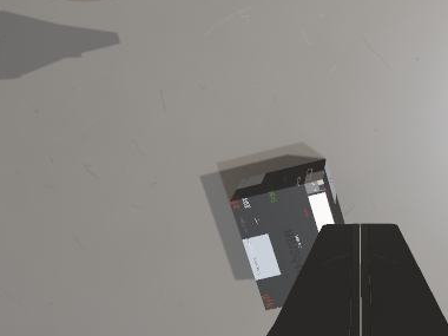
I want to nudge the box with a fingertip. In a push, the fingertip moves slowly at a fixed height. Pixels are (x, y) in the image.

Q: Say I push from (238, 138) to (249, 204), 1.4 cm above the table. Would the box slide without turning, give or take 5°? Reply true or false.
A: false
